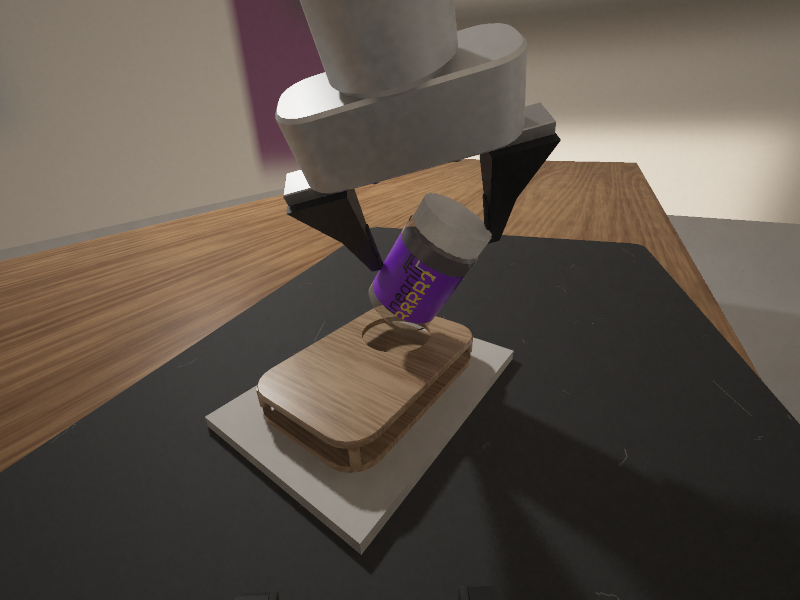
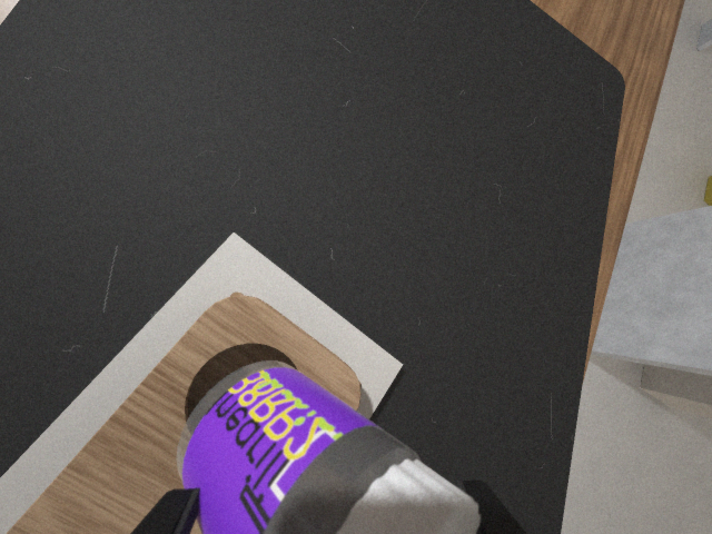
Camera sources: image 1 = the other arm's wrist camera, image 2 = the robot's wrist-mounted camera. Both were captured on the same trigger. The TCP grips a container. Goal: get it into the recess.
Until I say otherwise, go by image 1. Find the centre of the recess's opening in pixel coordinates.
(396, 333)
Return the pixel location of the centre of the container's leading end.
(398, 306)
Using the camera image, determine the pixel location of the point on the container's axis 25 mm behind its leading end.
(418, 276)
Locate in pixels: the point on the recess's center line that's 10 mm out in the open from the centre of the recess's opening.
(395, 319)
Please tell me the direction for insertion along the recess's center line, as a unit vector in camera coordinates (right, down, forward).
[0.02, 0.90, 0.44]
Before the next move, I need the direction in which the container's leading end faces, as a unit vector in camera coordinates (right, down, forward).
[-0.46, 0.70, 0.55]
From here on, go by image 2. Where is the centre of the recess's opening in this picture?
(247, 399)
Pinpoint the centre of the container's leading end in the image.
(249, 421)
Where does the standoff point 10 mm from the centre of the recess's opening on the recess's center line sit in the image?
(245, 409)
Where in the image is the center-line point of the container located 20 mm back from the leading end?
(280, 458)
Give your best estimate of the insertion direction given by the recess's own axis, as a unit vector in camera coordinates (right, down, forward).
[-0.29, 0.11, 0.95]
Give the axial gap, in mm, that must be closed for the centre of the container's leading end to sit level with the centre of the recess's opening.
19.5 mm
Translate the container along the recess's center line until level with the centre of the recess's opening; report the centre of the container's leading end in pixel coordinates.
(253, 400)
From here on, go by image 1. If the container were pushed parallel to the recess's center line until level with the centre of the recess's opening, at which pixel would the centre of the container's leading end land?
(399, 333)
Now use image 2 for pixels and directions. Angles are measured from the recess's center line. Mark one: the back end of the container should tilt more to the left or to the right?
left
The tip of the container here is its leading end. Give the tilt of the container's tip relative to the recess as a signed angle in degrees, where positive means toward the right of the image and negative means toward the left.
-30°
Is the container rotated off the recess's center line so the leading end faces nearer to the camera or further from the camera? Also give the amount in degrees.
8° nearer
